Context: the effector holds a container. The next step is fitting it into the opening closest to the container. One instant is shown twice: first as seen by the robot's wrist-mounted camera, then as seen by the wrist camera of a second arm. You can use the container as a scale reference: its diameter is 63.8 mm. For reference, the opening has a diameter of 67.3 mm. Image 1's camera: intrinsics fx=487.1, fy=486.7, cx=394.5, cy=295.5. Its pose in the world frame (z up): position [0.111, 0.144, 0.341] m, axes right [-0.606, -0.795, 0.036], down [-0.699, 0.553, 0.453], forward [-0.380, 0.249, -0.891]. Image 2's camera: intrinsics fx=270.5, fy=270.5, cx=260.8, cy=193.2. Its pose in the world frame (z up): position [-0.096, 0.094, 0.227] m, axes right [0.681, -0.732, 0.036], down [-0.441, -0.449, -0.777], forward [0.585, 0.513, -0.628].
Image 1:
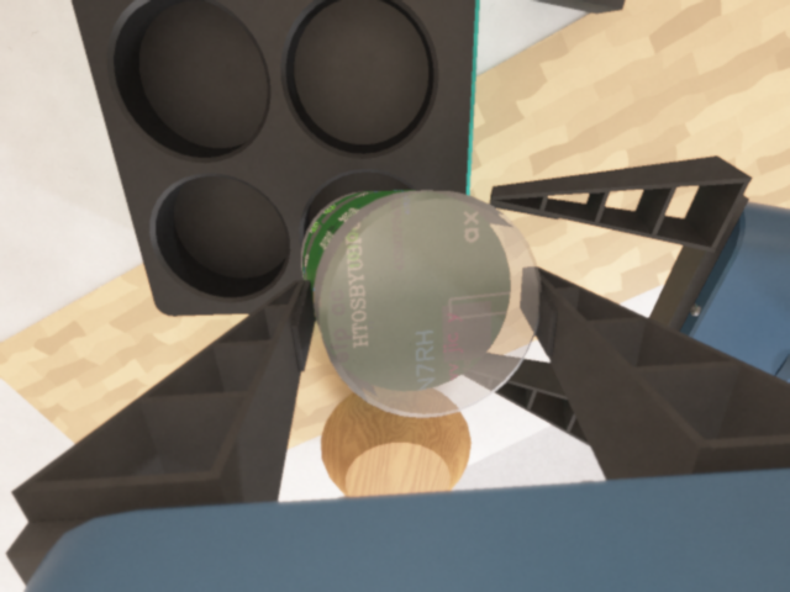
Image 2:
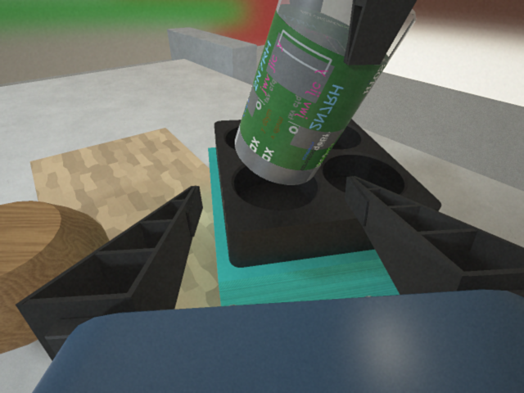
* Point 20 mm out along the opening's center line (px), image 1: (367, 251)
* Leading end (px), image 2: (275, 154)
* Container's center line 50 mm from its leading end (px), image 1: (391, 276)
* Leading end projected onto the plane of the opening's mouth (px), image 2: (273, 180)
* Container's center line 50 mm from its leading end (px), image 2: (304, 94)
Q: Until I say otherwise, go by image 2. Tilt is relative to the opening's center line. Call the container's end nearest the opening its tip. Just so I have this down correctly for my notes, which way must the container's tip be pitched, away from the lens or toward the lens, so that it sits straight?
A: Toward
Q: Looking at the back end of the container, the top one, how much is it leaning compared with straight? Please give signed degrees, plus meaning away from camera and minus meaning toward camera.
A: -7°
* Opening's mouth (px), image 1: (367, 237)
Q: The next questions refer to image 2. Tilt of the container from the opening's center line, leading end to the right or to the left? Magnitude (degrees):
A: Left, 17°
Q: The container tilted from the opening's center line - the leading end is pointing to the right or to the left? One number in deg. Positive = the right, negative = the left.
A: -17
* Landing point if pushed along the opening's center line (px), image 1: (368, 241)
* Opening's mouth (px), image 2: (275, 180)
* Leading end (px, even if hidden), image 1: (368, 259)
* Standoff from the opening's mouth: 24.4 mm
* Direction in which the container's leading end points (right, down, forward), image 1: [-0.23, -0.20, 0.95]
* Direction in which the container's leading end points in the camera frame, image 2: [-0.31, 0.64, 0.71]
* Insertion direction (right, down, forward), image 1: [-0.04, -0.45, 0.89]
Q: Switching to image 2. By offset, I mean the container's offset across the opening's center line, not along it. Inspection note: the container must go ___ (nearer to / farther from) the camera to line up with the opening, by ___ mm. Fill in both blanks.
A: Farther from, 1.1 mm
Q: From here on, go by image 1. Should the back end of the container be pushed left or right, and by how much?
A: Left, 10°
